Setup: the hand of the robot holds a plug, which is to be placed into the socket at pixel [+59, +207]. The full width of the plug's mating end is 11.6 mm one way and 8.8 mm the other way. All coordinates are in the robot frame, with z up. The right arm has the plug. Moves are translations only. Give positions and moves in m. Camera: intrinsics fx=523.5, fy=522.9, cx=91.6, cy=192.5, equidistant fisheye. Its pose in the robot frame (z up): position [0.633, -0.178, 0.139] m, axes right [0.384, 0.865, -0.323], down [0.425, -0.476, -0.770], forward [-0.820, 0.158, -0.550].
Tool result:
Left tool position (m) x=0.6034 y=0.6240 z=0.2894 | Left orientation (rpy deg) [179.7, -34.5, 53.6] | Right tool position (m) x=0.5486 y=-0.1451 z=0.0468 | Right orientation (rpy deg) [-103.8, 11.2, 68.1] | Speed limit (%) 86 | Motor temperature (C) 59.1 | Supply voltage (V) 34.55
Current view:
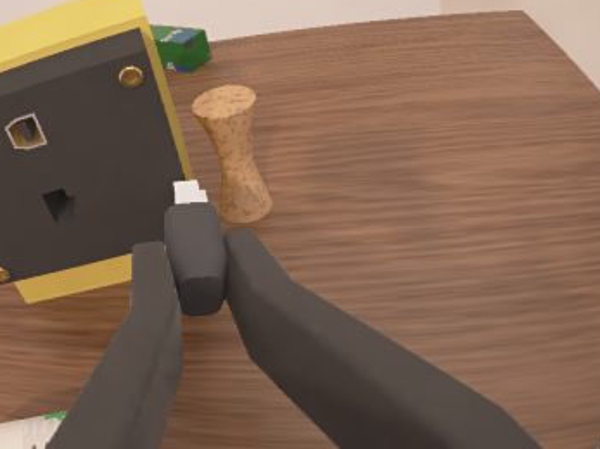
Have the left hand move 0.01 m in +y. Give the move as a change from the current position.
x=0.0000 y=0.0100 z=0.0000
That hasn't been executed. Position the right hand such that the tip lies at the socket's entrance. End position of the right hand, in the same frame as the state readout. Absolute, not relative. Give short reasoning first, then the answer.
Now at x=0.5486 y=-0.1451 z=0.0468
Move by x=-0.0169 y=-0.0320 z=0.0069
x: 0.5486 - 0.0169 = 0.5317
y: -0.1451 - 0.0320 = -0.1771
z: 0.0468 + 0.0069 = 0.0537
=> x=0.5317 y=-0.1771 z=0.0537
